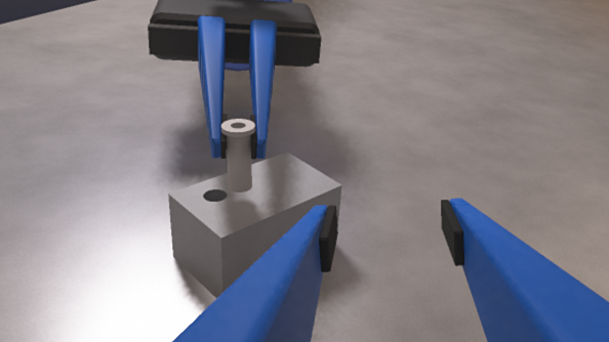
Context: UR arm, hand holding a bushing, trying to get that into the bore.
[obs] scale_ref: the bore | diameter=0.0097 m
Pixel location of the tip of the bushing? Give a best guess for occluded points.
(240, 186)
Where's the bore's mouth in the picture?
(215, 195)
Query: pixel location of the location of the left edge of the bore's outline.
(203, 195)
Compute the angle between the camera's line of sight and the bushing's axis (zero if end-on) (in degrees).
60
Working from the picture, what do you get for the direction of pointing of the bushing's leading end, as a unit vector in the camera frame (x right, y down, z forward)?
[-0.07, 0.89, 0.45]
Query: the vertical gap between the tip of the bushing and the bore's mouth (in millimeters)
6.4
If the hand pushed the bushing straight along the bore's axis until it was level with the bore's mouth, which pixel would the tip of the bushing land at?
(240, 199)
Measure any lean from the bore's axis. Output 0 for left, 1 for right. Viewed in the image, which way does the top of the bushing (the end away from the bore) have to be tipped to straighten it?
1
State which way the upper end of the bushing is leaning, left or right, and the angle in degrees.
Left, 2 degrees
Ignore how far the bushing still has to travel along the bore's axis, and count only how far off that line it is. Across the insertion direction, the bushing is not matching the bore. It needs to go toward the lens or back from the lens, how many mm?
Back from the lens, 3.9 mm.
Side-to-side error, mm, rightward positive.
10.2 mm
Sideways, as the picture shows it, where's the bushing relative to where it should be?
Too far right
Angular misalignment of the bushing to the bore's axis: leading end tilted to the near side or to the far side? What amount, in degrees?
2° to the near side
